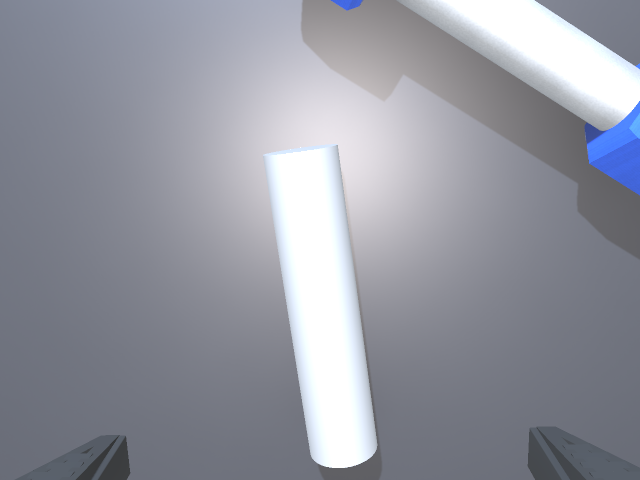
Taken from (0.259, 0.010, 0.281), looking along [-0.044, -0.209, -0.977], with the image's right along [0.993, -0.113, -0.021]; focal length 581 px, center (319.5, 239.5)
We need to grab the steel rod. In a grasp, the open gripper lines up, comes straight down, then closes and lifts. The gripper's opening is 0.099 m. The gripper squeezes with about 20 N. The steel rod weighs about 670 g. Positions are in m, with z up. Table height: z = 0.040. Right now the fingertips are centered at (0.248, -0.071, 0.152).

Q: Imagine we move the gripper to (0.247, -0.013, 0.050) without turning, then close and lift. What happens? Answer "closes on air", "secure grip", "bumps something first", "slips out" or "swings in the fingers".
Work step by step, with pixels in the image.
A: Open fingertips: (185, 177) and (433, 169)
Their height above the table: 0.010 m
Way in: clear.
The fingers overlap it by 0.020 m from their tips.
Width at the pads: 0.029 m
Once gripped, the pads press on it about 5° from head-on.
Weight: about 670 g
Center of mass: (323, 307), 0.054 m horizontally from the middle of where it's gripped
That's more twist than the pads can resist.
Answer: swings in the fingers

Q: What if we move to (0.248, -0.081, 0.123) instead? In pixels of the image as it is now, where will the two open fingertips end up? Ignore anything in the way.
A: (166, 429) and (495, 422)

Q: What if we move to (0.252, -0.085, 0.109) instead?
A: (191, 414) and (496, 407)

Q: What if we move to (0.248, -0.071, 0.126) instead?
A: (158, 403) and (498, 396)

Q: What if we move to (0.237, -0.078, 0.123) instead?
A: (129, 422) and (458, 416)

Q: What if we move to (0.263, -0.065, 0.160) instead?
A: (174, 441) and (603, 433)

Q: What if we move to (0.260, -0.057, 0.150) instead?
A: (165, 393) and (570, 385)
